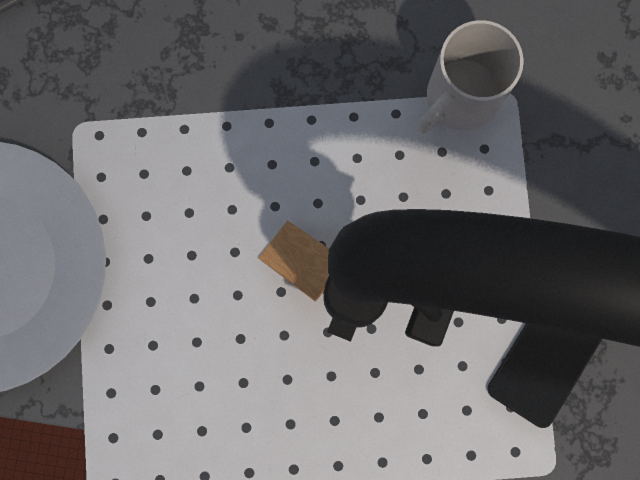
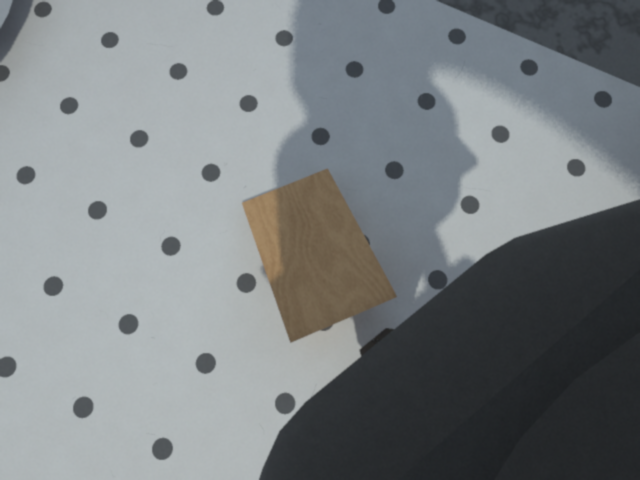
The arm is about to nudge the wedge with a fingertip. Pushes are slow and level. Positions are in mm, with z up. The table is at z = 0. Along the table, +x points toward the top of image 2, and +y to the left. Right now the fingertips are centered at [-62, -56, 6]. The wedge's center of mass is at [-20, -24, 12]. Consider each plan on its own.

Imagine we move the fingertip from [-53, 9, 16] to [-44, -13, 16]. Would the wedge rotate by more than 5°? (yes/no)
yes

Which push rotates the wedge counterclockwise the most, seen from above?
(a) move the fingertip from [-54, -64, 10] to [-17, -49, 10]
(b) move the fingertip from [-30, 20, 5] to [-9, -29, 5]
(a)

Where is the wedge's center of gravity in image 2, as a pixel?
[319, 266]

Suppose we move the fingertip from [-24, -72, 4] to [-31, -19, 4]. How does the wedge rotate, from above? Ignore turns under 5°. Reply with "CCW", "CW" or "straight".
CW

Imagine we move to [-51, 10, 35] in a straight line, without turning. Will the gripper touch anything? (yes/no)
yes

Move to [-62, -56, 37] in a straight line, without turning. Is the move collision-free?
Yes

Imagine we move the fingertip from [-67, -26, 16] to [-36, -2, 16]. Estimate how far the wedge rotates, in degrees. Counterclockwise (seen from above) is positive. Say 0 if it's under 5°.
-34

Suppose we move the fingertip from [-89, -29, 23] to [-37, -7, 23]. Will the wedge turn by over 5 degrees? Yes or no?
Yes

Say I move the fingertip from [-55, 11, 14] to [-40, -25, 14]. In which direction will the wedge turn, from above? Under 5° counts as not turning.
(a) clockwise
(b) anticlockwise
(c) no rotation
b

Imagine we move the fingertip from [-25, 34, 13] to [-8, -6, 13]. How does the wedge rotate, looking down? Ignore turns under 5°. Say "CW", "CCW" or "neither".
CW

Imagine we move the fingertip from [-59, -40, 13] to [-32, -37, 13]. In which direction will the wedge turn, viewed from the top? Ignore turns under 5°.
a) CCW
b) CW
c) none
a

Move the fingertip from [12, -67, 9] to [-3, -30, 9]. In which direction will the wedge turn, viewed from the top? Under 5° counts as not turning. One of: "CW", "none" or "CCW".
CCW

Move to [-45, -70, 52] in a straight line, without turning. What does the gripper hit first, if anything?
Nothing
